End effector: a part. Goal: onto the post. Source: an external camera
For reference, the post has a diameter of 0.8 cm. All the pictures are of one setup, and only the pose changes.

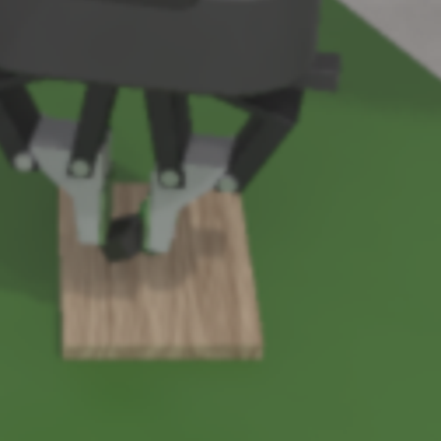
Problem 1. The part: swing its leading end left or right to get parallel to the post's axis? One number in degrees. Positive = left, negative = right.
28
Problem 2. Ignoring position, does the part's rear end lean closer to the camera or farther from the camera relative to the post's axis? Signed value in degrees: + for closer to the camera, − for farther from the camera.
-5
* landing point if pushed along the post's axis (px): [128, 259]
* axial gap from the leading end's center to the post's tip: 3.6 mm

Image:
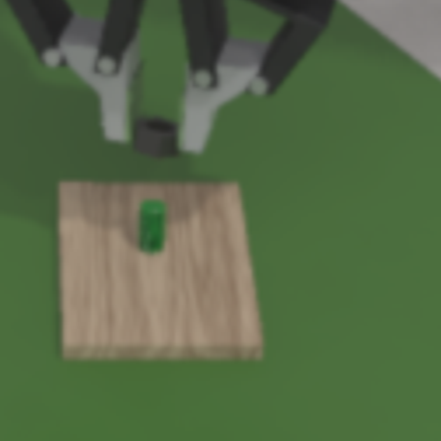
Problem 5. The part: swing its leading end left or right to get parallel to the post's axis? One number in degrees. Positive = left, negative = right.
-7
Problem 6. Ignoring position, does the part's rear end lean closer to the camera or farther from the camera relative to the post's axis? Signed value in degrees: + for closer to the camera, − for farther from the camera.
-8
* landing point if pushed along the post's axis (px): [153, 205]
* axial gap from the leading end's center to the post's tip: 18.6 mm

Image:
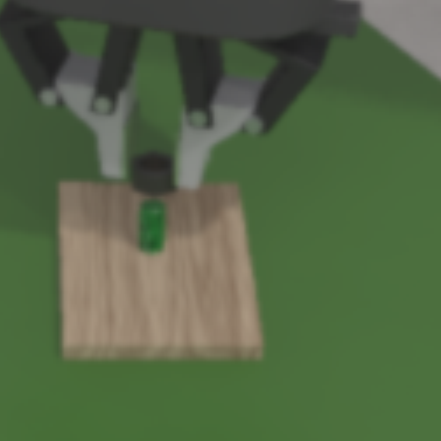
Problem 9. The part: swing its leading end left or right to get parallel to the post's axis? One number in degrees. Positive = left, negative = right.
0
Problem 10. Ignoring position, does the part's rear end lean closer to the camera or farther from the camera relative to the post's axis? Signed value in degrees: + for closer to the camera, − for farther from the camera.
0
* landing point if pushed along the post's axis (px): [153, 205]
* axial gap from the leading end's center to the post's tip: 6.9 mm

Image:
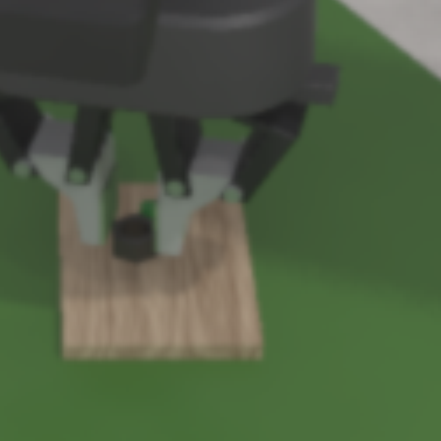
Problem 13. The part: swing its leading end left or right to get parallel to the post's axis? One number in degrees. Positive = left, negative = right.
2
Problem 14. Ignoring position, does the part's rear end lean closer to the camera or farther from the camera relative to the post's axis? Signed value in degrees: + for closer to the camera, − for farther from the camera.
4
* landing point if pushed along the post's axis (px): [135, 250]
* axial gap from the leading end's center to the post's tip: 0.6 mm

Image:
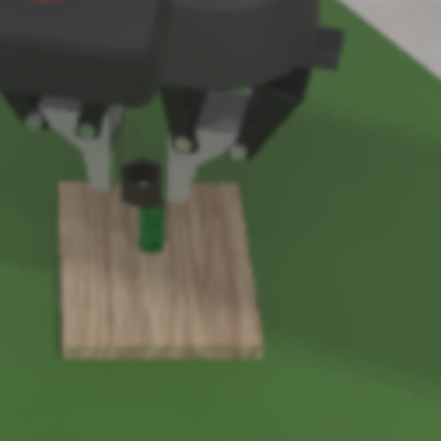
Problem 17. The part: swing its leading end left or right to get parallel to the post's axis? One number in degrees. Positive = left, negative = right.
2
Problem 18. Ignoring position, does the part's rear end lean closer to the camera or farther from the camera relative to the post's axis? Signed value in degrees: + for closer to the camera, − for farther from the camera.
11
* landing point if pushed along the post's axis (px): [143, 204]
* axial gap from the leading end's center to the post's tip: 3.8 mm

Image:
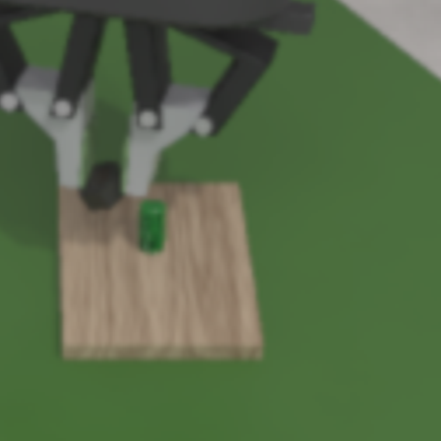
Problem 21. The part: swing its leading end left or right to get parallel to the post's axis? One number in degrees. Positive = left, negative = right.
31
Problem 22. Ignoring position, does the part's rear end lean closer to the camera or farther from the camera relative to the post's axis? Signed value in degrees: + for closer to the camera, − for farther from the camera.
7
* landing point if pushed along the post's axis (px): [109, 205]
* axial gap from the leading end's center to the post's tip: 3.5 mm

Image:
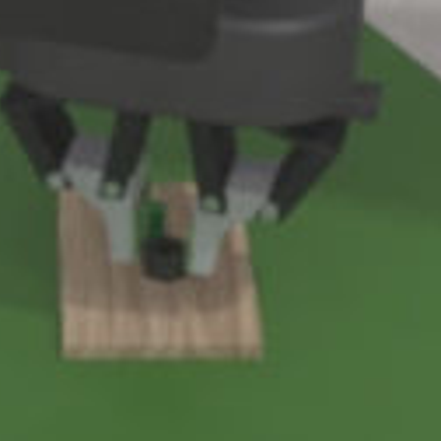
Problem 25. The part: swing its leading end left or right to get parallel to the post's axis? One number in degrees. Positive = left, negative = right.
0
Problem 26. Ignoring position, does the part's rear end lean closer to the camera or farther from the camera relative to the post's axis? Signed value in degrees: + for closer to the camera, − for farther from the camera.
0
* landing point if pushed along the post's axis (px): [164, 271]
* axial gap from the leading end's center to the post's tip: 0.7 mm

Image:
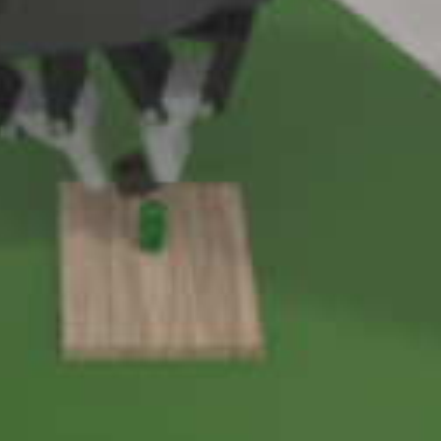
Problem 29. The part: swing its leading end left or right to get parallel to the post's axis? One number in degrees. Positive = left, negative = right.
17
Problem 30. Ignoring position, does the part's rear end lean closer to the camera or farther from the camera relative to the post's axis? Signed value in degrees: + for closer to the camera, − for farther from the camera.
4
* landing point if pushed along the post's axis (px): [140, 204]
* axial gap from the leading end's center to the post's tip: 6.6 mm
